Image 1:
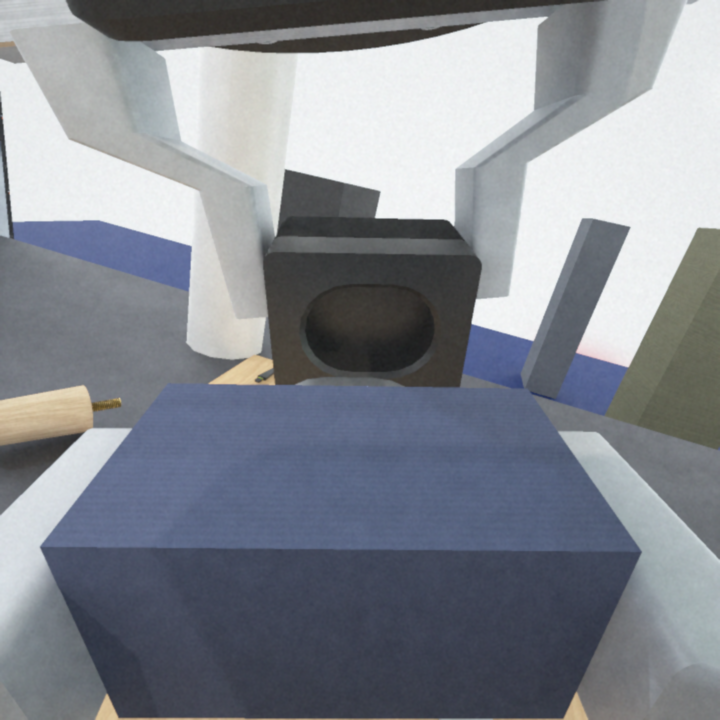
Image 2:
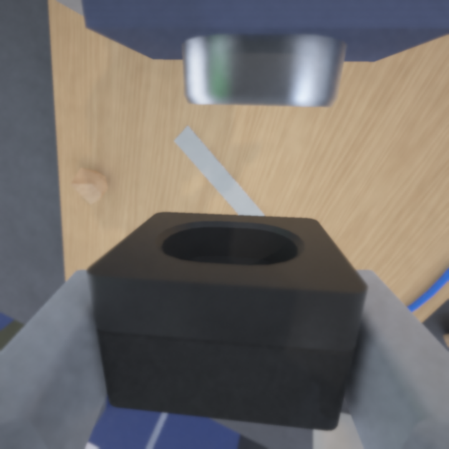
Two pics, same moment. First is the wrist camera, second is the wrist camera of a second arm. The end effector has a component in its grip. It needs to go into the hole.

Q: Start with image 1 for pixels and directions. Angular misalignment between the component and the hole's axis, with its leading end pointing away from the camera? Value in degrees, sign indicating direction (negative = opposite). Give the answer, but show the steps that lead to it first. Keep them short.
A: If it were straight, the component would be seen about 41° from end-on
It's seen about 36° from end-on
Its rear end leans 41 - 36 = 5° towards the camera, so its leading end points away from the camera
=> 5
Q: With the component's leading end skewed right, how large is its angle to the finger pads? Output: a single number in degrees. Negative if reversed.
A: 1
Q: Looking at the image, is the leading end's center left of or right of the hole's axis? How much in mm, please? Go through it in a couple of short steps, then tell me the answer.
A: Leading end at (349, 427), hole at (370, 334)
Gap along the axis ≈ 21.9 mm
Pushed straight in, it lands at (348, 348)
Its miss has a component of 22.0 px left
Scale that way ≈ 5.42 px/mm
Offset = 22.0 / 5.42 = 4.1 mm
=> 4.1 mm left
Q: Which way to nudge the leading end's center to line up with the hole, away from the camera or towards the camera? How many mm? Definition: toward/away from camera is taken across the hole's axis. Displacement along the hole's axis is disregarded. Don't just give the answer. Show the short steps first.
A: Image 1: leading end at (349, 427), hole at (370, 334)
Image 2: leading end at (257, 105), hole at (229, 238)
Let g be the gap along the axis, d the offset away from image 1's camera, and s the offset to the right in image 1
s ≈ -4.0 mm
In image 1 it looks 12.9 mm out along the axis: 0.49 g + 0.87 d + 0.05 s = 12.9
In image 2 it looks 21.4 mm out along the axis: 0.93 g + 0.37 d = 21.4
Solving: g = 21.9 mm, d = 2.7 mm
=> 2.7 mm towards
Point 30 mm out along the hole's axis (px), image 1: (380, 452)
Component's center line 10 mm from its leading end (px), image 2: (263, 29)
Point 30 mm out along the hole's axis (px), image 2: (233, 40)
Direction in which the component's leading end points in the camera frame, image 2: [-0.02, 0.91, 0.41]
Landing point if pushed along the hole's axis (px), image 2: (251, 233)
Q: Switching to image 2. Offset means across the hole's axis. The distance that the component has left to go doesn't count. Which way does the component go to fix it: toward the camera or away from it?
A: Toward the camera, 2.9 mm.
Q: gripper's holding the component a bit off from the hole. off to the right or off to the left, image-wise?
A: to the right
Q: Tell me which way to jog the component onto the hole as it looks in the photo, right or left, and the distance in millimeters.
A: Left, 4.0 millimeters
